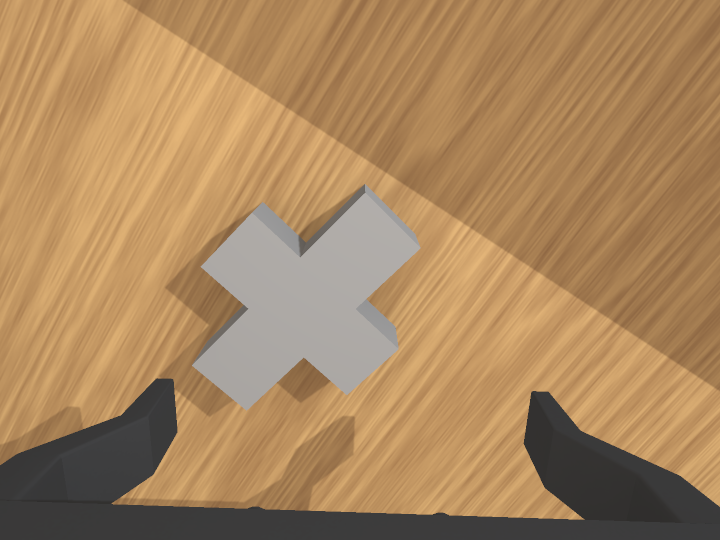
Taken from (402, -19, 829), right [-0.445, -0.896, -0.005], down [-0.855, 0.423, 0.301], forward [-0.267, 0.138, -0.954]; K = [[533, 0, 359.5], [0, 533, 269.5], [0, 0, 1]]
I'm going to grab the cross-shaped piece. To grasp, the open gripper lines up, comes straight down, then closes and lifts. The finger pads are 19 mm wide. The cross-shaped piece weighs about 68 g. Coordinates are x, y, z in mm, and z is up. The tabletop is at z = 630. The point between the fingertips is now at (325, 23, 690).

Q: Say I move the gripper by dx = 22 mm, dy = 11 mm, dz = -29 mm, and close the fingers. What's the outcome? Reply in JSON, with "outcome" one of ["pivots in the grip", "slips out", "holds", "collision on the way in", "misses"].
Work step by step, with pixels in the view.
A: Open fingertips: (141, 321) and (448, 331)
Their height above the table: 30 mm
Way in: clear.
Between the pads: nothing. They close 10 mm short of it.
Answer: {"outcome": "misses"}

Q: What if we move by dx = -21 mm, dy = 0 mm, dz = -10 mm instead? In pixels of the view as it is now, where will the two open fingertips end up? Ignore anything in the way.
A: (220, 439) and (541, 450)

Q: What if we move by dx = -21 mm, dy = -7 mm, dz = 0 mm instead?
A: (230, 451) and (571, 462)
